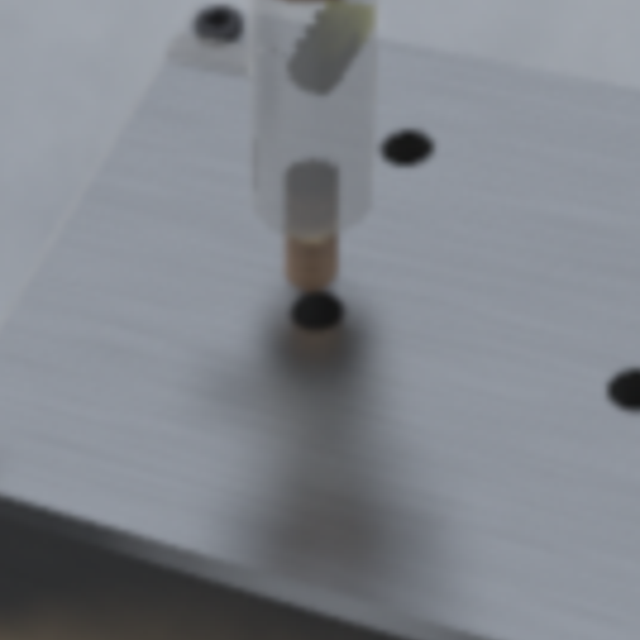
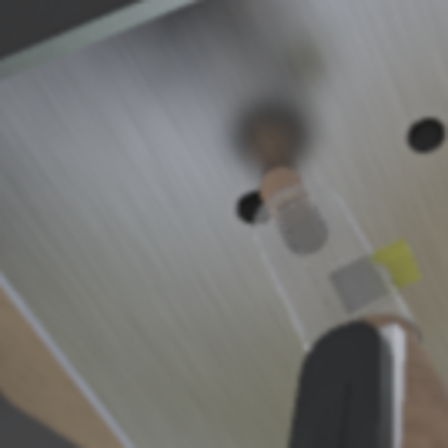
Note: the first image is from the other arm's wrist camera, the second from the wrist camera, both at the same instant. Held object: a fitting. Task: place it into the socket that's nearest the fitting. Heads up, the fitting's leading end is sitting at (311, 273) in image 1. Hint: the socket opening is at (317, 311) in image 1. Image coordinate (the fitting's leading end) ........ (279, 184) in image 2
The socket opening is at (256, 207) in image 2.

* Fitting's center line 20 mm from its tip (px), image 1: (312, 123)
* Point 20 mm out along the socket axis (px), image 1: (313, 175)
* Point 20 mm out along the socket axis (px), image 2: (283, 297)
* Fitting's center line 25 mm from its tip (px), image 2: (334, 288)
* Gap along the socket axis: 1 mm
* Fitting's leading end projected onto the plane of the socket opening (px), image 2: (278, 182)
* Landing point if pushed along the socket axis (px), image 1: (311, 277)
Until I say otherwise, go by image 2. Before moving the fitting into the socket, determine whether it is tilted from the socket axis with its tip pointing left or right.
Left
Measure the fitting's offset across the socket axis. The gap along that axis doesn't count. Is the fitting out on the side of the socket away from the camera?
No
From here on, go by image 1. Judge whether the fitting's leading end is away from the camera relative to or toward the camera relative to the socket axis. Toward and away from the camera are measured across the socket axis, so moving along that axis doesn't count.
Away
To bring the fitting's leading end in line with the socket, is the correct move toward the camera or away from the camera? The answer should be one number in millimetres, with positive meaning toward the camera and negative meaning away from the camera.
5
